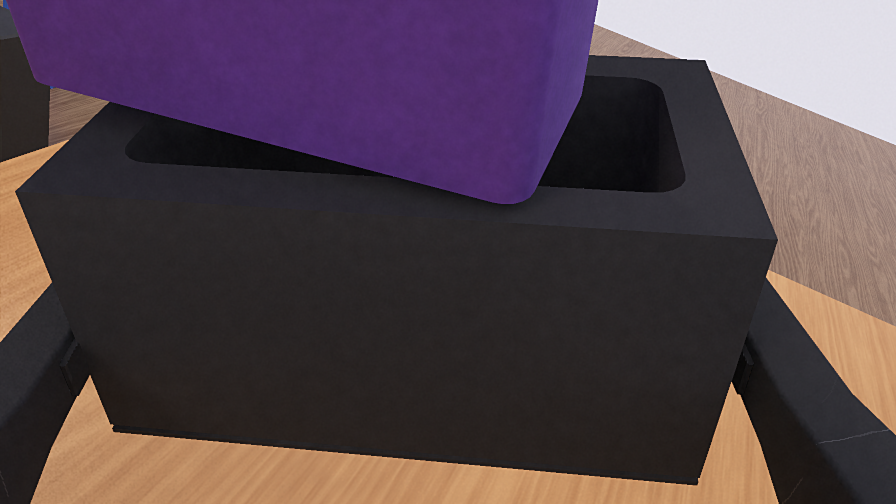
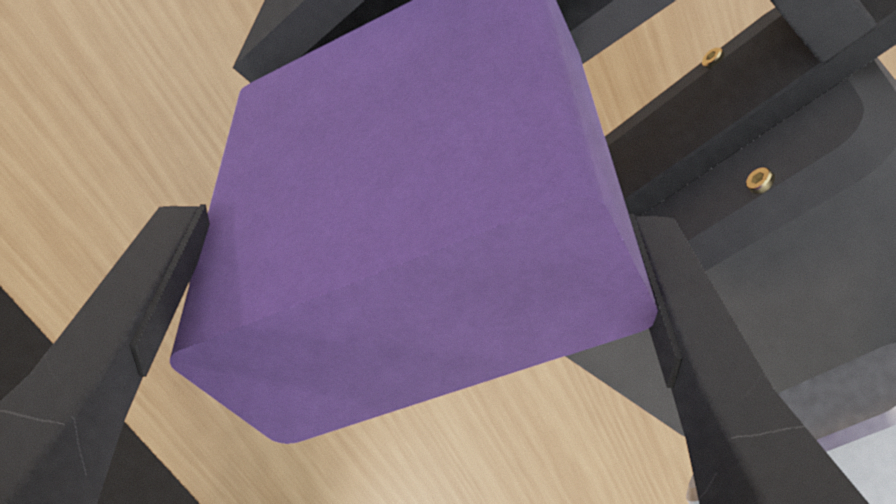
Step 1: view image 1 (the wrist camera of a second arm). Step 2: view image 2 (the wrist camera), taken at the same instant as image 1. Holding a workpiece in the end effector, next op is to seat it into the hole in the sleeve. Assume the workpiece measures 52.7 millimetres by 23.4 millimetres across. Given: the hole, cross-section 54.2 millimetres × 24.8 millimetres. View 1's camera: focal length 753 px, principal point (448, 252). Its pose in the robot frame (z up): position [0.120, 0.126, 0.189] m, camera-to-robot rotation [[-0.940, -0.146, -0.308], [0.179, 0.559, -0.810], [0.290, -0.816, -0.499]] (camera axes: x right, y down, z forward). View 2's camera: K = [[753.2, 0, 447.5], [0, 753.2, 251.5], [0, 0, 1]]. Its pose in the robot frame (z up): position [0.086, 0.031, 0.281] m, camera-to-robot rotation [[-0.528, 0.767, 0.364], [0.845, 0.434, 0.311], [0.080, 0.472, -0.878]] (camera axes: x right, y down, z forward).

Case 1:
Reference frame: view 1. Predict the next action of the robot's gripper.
Swing the workpiece's back end 5° farther from the camera, pivoting on its leading end. Roll it 14° counterclockwise, as seen from its back end. Shift the workpiece 10.1 mm right and 1.6 mm closer to the camera. Then slide it straight in.
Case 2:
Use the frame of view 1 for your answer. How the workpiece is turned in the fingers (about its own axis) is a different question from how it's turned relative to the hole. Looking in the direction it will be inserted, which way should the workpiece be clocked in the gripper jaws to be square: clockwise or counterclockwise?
Clockwise
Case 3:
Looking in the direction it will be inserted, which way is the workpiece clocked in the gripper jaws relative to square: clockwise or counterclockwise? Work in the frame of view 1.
Counterclockwise
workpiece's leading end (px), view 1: (311, 80)
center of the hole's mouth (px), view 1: (411, 115)
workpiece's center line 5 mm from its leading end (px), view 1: (307, 35)
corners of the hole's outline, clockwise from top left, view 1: (206, 57), (659, 78), (691, 195), (111, 160)
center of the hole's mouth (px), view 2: (452, 28)
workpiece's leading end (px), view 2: (407, 79)
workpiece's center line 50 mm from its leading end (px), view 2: (410, 320)
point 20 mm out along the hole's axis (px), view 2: (447, 98)
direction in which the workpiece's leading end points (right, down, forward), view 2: [-0.04, -0.72, 0.69]
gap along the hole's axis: 3.8 mm
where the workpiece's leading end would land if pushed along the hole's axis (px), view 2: (409, 67)
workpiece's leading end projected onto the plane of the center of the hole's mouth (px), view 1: (315, 114)
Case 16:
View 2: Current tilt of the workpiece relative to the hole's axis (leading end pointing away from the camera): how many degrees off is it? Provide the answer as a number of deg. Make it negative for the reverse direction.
-1
